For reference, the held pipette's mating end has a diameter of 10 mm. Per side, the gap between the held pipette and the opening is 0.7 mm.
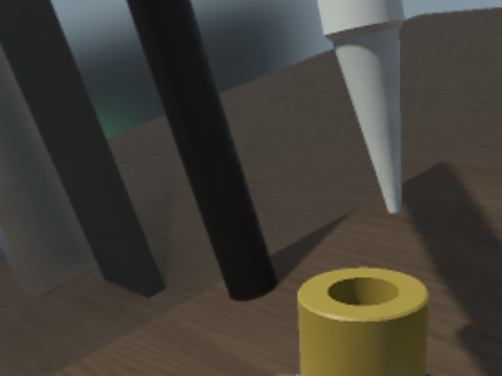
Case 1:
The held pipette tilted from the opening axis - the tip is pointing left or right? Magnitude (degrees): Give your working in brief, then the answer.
Tip at (395, 211)
30 mm back along its center line: (361, 8)
If it were straight, that would be at (399, 4)
The difference has a component of 38.2 px left
At about 7.01 px/mm, that's 38.2 / 7.01 = 5.4 mm
Its rear end leans asin(5.4 / 30) = 10° that way, so its tip points right
Answer: Right, 10°

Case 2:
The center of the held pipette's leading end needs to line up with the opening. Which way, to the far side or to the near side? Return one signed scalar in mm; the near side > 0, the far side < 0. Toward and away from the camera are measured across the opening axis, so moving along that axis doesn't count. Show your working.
Tip at (395, 211), opening at (363, 291)
Gap along the axis ≈ 11.0 mm
Pushed straight in, it lands at (393, 276)
Its miss has a component of 14.8 px to the far side
Scale that way ≈ 2.4 px/mm
Offset = 14.8 / 2.4 = 6.2 mm
Answer: 6.2

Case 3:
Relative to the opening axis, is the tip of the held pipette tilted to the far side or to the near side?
Near side

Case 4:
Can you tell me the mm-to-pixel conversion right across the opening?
6.4

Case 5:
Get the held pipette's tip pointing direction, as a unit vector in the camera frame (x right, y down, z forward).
[0.18, 0.93, 0.32]

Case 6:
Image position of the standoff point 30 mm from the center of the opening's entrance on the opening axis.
(363, 93)

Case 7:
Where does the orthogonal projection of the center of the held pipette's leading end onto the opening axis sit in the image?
(363, 223)
